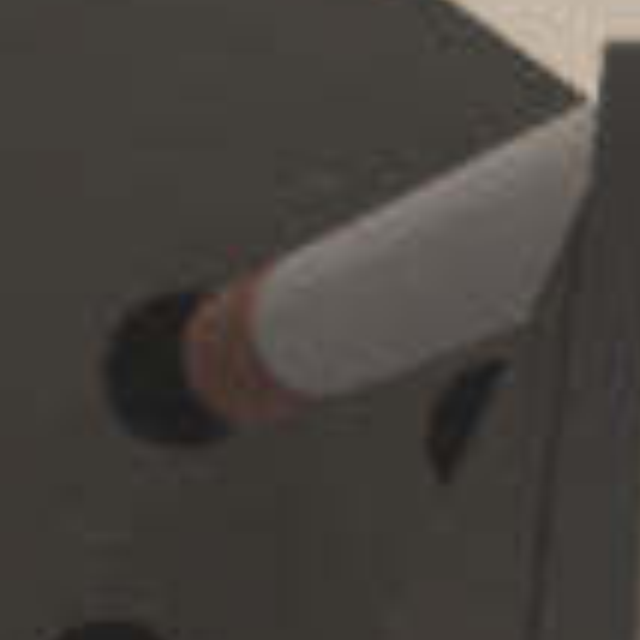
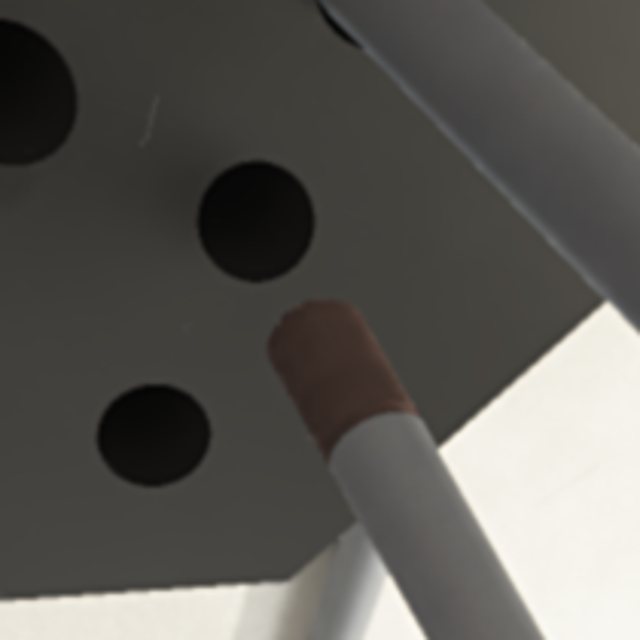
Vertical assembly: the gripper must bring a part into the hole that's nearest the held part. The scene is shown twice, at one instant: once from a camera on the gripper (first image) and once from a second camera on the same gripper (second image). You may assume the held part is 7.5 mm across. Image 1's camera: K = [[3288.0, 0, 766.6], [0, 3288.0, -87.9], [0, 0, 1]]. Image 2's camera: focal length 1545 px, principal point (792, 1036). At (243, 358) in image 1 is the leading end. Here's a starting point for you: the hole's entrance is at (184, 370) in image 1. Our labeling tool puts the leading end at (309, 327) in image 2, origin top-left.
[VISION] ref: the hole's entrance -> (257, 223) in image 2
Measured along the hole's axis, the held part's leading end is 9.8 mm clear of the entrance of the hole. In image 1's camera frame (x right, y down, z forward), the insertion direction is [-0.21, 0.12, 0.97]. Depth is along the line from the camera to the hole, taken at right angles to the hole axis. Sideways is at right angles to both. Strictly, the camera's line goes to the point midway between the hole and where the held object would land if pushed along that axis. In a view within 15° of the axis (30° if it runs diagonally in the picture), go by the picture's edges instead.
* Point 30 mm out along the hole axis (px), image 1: (208, 379)
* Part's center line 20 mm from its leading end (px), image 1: (394, 289)
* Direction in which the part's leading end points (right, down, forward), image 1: [-0.50, 0.28, 0.82]
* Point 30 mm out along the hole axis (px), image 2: (432, 443)
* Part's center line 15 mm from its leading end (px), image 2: (404, 496)
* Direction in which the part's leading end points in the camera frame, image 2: [-0.49, -0.86, 0.12]
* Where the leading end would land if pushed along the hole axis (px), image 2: (257, 261)
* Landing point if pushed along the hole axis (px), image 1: (234, 356)

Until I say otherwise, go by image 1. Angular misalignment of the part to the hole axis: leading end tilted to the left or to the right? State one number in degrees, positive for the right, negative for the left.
-18

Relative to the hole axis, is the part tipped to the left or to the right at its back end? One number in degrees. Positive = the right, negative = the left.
18

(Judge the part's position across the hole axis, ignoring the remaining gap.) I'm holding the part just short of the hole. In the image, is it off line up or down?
up

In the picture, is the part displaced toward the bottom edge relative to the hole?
No

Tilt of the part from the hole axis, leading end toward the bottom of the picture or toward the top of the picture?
Down

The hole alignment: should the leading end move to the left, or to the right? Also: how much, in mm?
2.7 mm left

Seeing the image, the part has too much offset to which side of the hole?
The right
